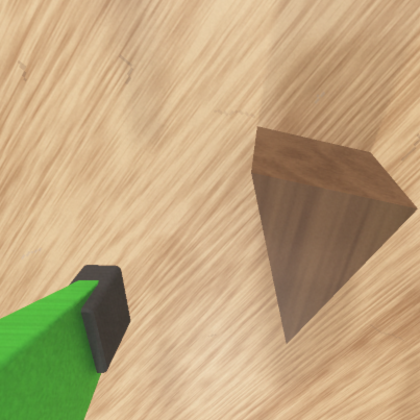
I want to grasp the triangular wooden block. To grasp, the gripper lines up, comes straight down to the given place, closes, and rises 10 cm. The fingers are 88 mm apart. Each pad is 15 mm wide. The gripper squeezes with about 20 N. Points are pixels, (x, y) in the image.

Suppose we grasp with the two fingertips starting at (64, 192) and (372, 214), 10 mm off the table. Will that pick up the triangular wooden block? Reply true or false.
true
